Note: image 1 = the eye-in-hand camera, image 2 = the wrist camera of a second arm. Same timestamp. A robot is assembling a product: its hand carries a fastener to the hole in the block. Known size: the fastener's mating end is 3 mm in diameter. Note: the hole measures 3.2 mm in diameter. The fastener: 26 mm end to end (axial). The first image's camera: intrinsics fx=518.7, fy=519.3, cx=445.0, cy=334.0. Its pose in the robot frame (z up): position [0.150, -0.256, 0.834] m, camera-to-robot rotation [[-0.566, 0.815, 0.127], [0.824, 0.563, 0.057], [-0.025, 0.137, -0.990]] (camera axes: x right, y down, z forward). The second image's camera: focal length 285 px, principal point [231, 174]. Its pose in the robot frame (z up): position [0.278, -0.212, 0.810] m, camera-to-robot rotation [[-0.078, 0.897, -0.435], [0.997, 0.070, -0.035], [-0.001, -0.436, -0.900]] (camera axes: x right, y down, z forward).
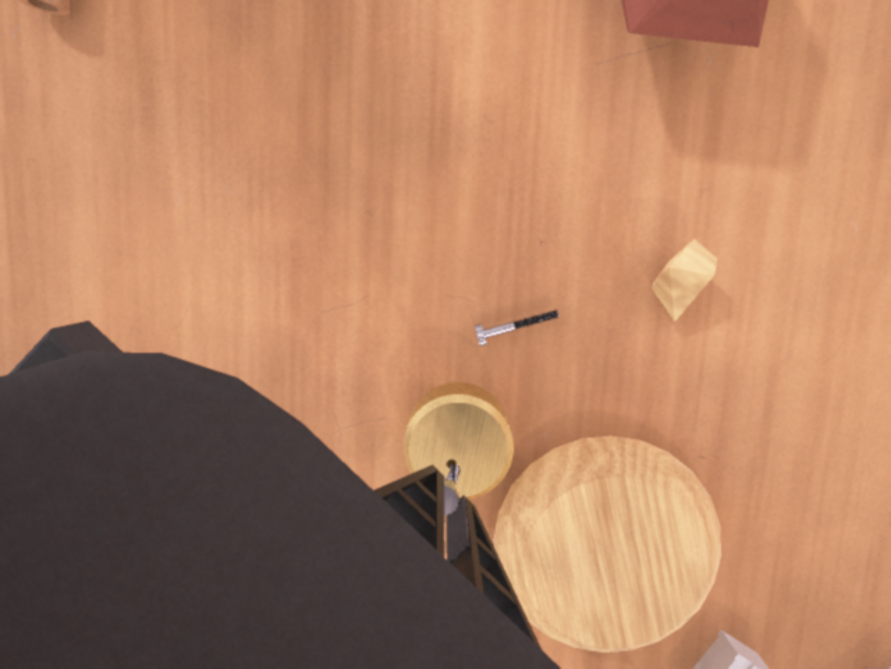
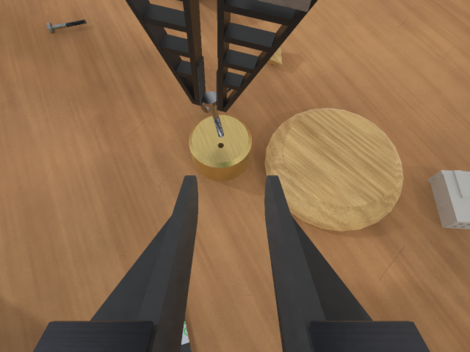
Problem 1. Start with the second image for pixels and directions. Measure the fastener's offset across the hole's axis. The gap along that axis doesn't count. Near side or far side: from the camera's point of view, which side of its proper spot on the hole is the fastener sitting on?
Far side
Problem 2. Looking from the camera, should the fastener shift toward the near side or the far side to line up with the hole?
Near side
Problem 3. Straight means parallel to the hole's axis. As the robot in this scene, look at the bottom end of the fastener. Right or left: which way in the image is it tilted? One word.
right
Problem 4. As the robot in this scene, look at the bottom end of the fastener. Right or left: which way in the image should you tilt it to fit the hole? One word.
left
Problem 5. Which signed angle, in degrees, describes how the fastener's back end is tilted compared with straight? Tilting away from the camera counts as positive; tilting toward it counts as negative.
+4°
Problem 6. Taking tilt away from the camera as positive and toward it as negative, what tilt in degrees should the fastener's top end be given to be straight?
-4°
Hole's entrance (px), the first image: [451, 464]
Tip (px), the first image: [455, 469]
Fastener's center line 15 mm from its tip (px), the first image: [449, 485]
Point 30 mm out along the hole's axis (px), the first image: [449, 511]
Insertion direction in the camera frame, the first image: [0.02, -0.14, 0.99]
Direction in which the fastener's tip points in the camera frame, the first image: [0.12, -0.02, 0.99]
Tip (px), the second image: [221, 135]
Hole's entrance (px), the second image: [220, 145]
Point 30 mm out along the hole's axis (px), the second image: [218, 107]
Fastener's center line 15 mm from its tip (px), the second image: [215, 115]
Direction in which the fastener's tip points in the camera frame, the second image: [0.15, 0.48, 0.87]
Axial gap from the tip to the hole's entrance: 0.007 m
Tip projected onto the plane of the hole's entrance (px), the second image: [221, 142]
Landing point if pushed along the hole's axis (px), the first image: [455, 460]
